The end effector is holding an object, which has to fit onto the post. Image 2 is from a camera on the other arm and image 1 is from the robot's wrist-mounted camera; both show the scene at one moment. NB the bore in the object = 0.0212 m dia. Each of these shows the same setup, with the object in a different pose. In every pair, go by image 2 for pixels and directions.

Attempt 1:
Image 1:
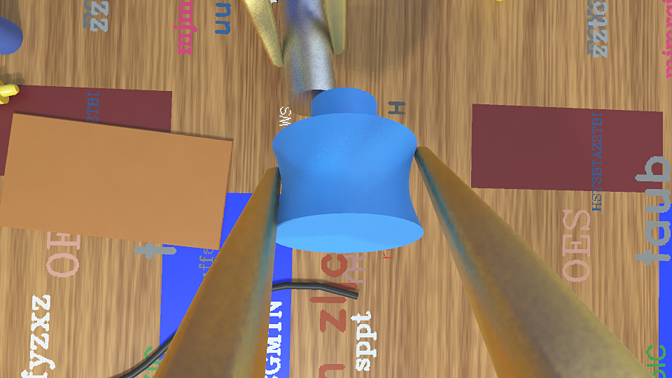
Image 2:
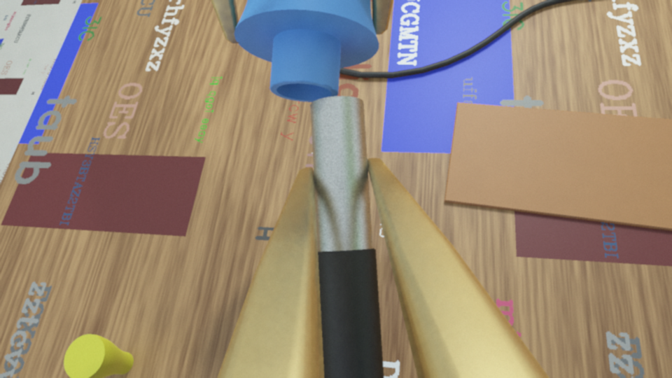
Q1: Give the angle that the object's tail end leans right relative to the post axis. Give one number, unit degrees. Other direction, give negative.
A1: 6
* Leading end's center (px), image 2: (304, 92)

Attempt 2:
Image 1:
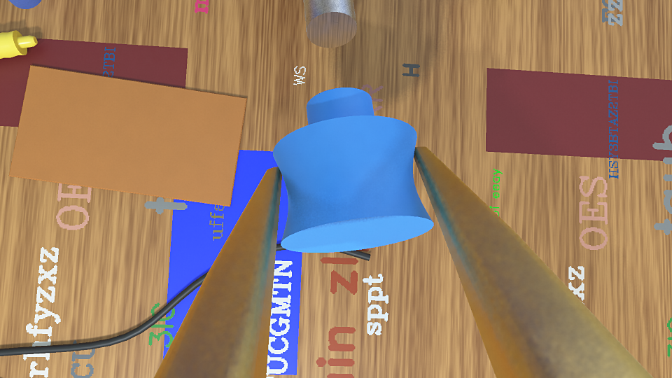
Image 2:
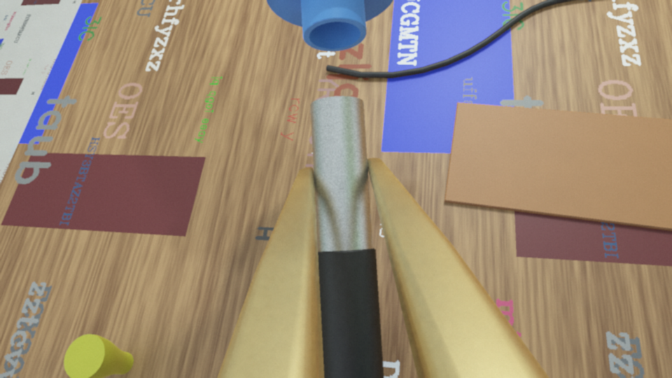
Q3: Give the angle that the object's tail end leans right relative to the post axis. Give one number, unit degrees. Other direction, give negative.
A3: -1
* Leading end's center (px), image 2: (334, 36)
